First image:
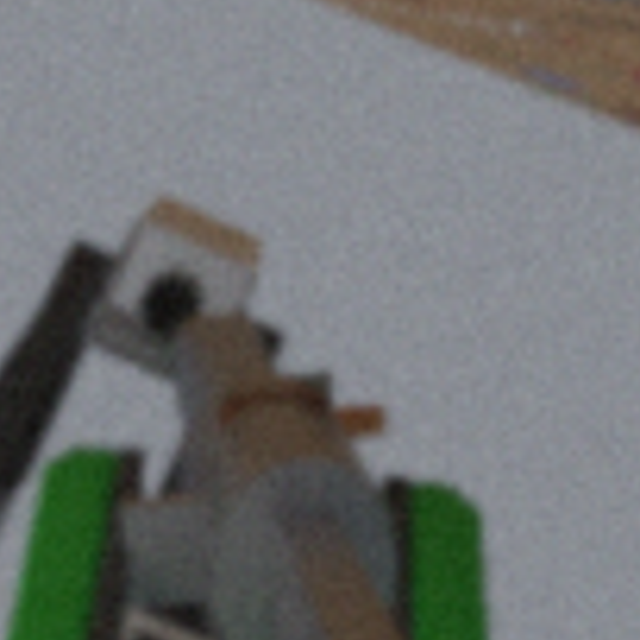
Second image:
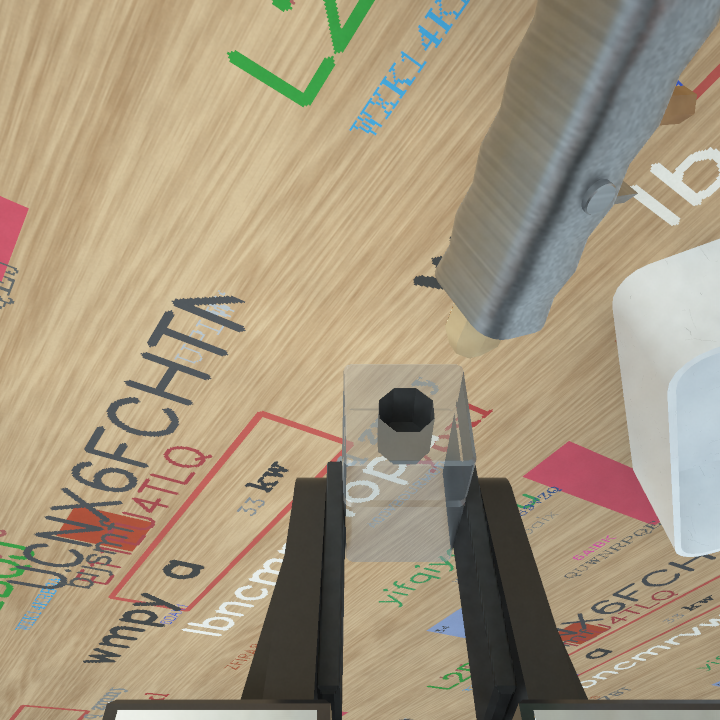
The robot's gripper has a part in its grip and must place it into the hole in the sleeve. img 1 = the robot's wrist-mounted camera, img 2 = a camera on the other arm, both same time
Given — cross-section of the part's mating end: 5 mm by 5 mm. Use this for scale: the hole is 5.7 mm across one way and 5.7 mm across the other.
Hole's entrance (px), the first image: (169, 307)
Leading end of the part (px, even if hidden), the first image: (208, 351)
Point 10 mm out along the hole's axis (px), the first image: (159, 326)
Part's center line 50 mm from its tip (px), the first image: (308, 582)
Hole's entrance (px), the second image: (406, 409)
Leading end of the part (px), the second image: (466, 345)
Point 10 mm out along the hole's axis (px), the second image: (412, 343)
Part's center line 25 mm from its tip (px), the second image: (590, 75)
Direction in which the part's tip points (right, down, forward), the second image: [-0.19, 0.66, 0.73]
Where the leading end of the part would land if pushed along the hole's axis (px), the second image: (453, 410)
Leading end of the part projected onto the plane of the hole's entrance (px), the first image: (215, 330)

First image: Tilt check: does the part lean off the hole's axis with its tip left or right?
Left

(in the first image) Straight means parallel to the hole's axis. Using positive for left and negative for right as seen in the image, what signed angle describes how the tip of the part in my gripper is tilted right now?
10.2°

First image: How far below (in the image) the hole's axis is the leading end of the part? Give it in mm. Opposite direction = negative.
2.2

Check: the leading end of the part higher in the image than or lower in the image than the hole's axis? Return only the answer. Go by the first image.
Lower

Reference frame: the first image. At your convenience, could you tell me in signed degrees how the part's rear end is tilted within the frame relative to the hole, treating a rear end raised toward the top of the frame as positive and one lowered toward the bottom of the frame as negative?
-3.6°

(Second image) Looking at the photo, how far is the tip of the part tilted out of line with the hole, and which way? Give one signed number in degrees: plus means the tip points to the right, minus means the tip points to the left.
-10.4°
